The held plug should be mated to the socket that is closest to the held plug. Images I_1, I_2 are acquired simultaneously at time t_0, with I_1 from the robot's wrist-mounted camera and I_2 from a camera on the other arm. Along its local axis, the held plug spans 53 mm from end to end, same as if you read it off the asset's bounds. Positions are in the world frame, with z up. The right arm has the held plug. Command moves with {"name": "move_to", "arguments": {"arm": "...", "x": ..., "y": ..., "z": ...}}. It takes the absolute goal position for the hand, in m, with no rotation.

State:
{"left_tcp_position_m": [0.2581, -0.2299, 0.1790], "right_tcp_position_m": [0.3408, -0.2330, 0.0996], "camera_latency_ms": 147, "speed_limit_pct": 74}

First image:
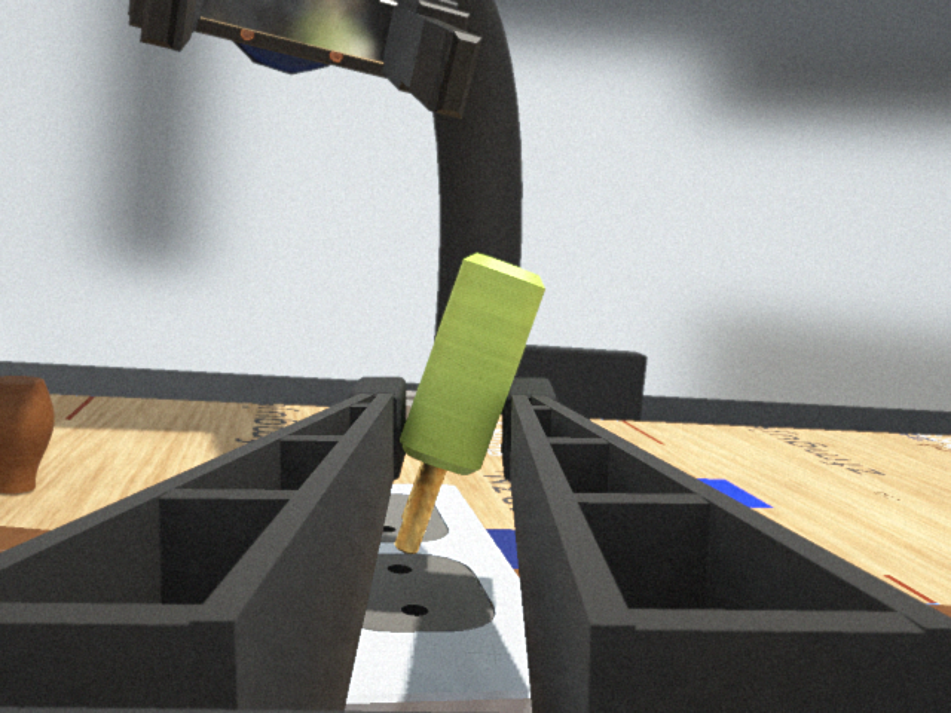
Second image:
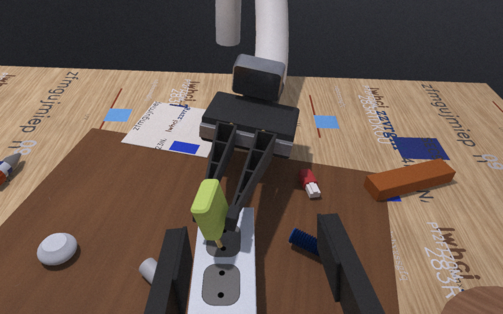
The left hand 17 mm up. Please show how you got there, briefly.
Now at [0.2581, -0.2299, 0.1790]
Move by [0.0000, 0.0000, 0.0170]
x: 0.2581 + 0.0000 = 0.2581
y: -0.2299 + 0.0000 = -0.2299
z: 0.1790 + 0.0170 = 0.1960
Answer: {"name": "move_to", "arguments": {"arm": "left", "x": 0.2581, "y": -0.2299, "z": 0.1960}}

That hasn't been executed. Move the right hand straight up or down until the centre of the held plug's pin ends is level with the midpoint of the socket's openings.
{"name": "move_to", "arguments": {"arm": "right", "x": 0.3408, "y": -0.2330, "z": 0.0909}}
